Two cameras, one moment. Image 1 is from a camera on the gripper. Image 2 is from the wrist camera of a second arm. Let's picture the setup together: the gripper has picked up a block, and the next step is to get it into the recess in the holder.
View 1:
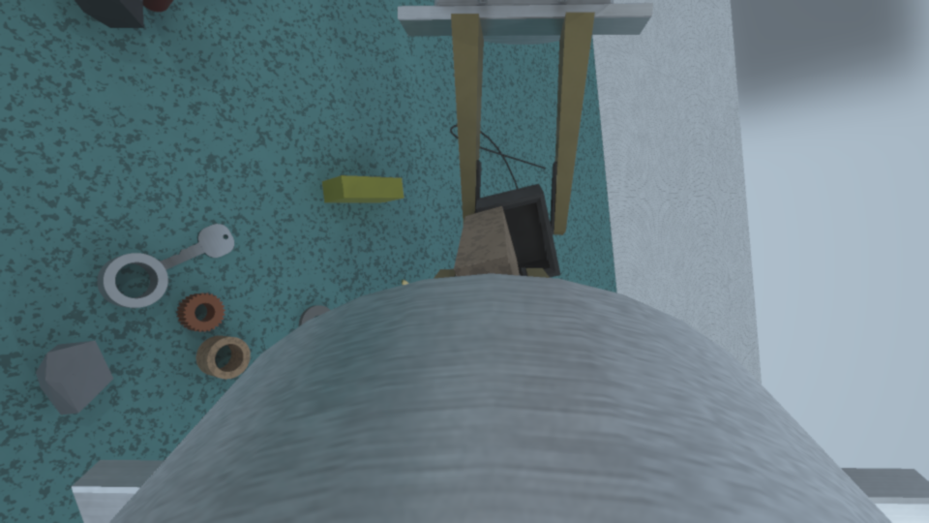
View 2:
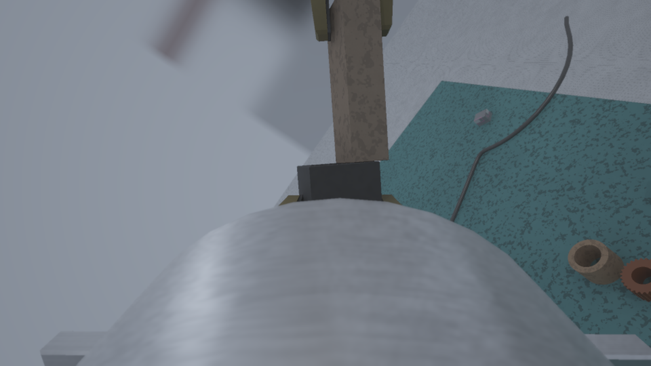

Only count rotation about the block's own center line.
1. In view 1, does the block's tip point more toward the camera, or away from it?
Away
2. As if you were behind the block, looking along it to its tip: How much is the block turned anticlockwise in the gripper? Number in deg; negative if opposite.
15
